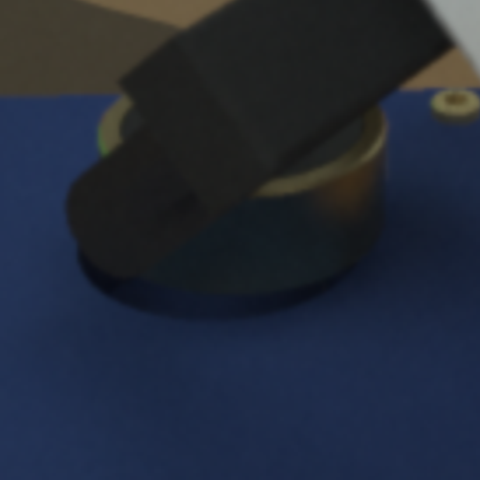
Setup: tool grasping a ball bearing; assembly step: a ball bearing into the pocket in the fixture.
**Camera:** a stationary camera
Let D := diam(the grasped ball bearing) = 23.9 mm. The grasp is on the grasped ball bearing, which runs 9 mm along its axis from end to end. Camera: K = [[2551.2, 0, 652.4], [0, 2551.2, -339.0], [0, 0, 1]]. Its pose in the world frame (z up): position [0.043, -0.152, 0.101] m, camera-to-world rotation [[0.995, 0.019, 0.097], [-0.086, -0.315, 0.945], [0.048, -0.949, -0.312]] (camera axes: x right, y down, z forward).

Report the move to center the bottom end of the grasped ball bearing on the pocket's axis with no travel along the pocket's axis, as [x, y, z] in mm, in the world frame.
[-2.0, 1.2, 0.0]

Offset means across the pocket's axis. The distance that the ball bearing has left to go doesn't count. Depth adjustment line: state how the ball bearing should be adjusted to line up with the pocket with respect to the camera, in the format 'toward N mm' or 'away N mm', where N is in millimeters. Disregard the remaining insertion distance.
away 1.3 mm

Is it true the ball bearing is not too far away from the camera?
Yes

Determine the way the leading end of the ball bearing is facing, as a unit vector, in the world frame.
[0.00, -0.02, -1.00]

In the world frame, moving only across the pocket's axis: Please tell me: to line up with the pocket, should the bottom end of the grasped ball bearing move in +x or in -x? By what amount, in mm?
2.0 mm -x
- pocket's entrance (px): [221, 241]
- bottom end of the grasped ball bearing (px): [243, 219]
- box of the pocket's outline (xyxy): [76, 170, 363, 320]
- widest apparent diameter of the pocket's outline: 287 px
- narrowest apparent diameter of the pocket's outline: 149 px
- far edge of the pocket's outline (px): [221, 170]
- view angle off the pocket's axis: 59 deg
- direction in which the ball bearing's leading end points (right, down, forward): [-0.04, 0.95, 0.30]
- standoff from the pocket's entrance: 2.9 mm
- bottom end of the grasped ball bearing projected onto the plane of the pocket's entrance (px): [243, 248]
